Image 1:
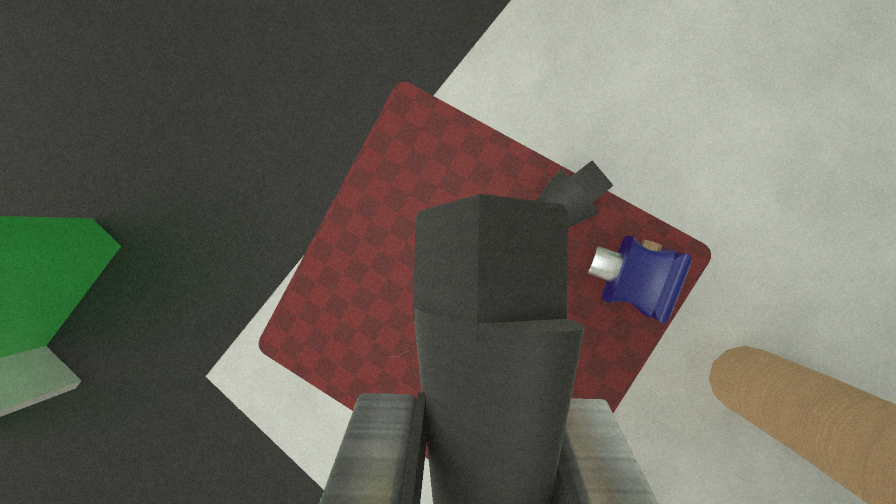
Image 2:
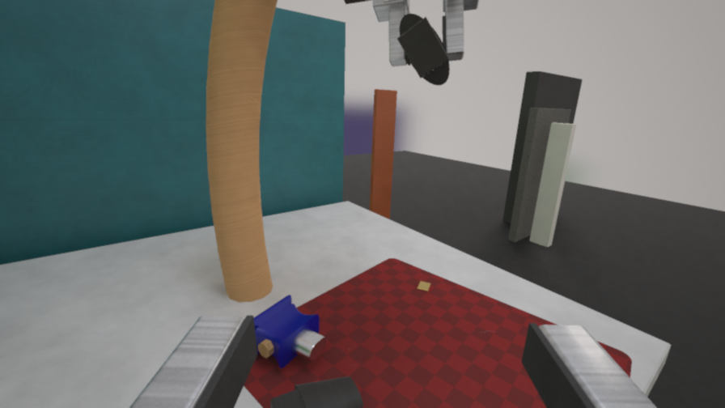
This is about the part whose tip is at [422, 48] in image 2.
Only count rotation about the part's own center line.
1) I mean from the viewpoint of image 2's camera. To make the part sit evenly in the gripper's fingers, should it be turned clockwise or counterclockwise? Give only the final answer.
clockwise
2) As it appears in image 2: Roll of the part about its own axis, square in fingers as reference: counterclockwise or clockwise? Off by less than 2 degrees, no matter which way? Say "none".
counterclockwise
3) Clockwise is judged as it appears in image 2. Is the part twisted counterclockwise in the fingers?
yes
